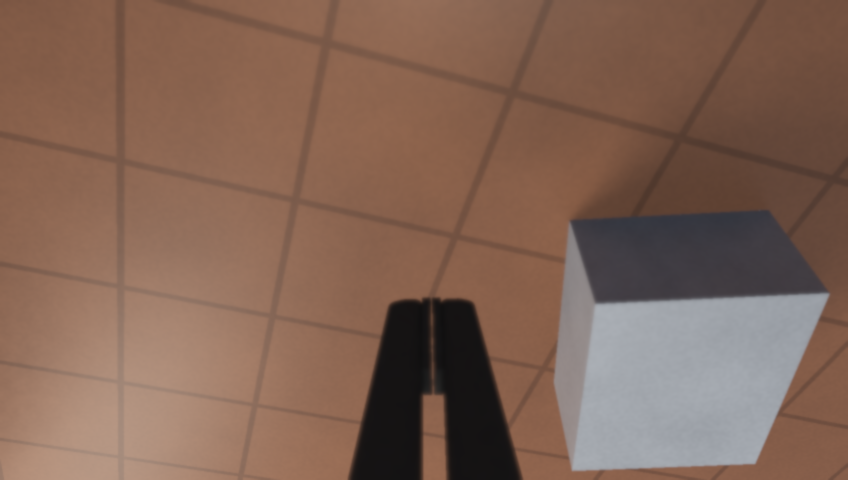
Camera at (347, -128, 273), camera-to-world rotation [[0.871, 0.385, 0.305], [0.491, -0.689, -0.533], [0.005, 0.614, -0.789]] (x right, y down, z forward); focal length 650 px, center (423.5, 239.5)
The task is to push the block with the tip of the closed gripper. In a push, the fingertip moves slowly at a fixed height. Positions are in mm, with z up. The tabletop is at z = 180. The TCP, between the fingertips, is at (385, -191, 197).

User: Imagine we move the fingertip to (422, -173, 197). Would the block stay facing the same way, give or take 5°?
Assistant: No.
